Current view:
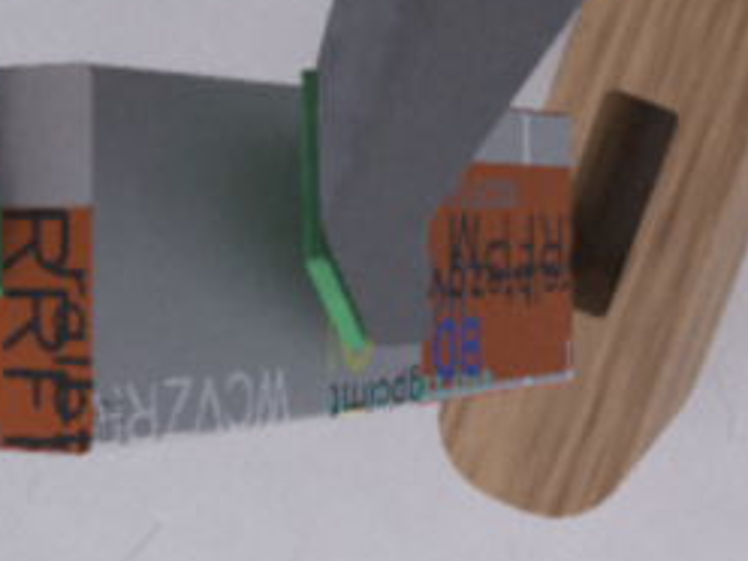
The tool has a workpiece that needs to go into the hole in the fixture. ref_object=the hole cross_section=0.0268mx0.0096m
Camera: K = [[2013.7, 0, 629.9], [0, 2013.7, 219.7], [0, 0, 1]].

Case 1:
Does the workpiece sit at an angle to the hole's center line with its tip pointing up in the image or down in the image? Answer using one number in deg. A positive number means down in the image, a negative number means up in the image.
7
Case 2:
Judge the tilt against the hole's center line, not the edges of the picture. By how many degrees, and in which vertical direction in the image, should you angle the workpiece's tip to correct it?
7° up
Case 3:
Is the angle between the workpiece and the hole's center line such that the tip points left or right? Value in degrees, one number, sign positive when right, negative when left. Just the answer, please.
15
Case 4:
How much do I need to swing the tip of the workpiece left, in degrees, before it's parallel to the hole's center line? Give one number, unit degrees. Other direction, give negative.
15
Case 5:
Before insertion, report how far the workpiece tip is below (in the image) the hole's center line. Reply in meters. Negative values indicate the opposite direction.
-0.001
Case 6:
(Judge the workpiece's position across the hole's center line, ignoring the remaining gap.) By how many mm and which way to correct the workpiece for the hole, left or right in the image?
1 mm left
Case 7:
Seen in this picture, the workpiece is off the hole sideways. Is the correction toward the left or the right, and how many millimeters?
Toward the left, 1 mm
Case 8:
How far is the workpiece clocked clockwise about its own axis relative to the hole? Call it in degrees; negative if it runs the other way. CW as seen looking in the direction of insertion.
-23
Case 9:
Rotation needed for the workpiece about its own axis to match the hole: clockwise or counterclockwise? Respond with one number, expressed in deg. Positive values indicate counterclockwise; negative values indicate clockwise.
-23
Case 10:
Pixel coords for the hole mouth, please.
(606, 204)
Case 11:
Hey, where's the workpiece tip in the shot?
(529, 248)
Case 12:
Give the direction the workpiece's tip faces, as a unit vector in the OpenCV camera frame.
[0.45, 0.00, 0.89]
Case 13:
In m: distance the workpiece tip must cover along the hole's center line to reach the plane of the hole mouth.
Can't tell exactly when looking along the axis: probably 0.039 to 0.064 m. A side view would settle it.
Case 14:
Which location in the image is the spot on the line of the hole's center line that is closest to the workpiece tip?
(516, 253)
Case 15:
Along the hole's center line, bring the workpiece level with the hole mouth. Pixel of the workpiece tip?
(617, 199)
